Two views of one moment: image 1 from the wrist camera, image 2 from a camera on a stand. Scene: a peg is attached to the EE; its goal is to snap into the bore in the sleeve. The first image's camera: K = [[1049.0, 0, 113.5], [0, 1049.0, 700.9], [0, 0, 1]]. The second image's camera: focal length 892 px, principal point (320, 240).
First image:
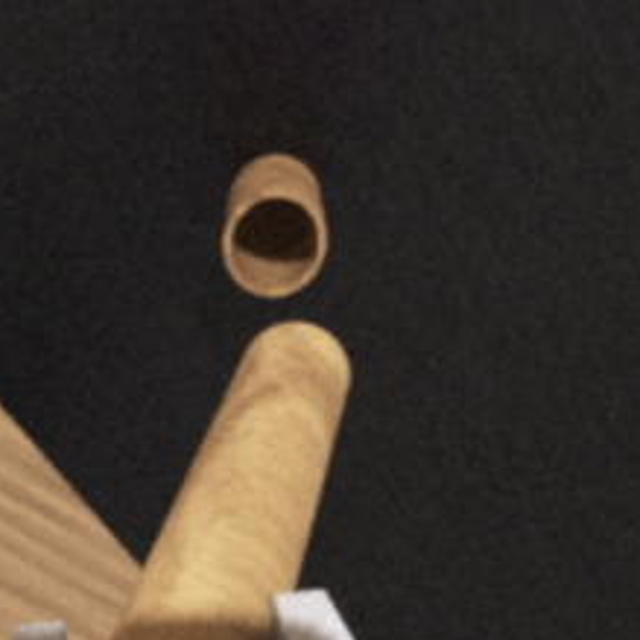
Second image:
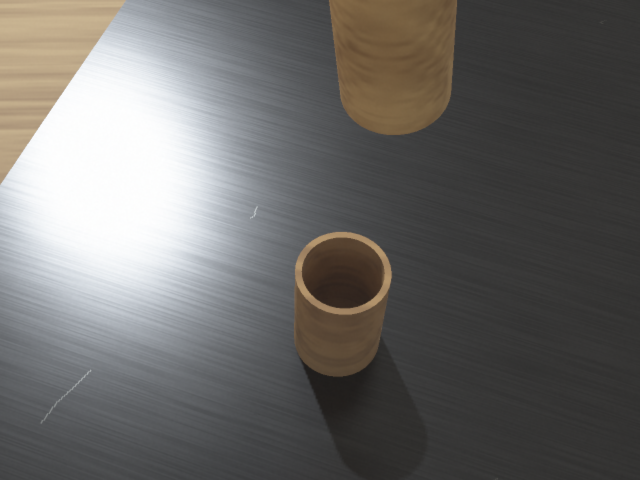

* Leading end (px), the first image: (294, 376)
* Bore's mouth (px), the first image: (274, 244)
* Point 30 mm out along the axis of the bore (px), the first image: (275, 288)
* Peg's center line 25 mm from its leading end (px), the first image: (270, 441)
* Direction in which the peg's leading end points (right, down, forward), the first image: [0.27, -0.62, 0.73]
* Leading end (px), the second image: (395, 88)
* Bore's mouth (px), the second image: (343, 272)
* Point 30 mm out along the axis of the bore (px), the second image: (351, 194)
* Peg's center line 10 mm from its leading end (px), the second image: (394, 50)
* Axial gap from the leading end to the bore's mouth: 63 mm
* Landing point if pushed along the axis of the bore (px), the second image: (367, 280)
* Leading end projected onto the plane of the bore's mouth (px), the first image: (288, 267)
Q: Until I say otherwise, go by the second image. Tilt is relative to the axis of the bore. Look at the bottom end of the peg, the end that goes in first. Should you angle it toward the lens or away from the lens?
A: toward
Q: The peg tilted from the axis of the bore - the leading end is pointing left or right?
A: Right
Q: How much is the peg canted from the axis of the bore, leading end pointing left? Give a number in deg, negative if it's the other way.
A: -6
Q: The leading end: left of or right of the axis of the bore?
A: Right
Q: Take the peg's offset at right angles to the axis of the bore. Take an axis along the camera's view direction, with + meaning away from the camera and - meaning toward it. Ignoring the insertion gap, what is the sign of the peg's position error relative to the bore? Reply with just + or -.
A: -
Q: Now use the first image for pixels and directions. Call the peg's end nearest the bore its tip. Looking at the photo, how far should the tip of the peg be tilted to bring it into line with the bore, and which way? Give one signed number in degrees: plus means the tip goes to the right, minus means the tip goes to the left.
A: -9°
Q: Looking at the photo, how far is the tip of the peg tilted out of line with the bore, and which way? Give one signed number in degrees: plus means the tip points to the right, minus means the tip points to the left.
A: 9°
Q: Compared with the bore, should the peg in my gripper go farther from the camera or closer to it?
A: It should go closer to the camera.
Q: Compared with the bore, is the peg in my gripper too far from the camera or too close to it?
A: It's too far from the camera.
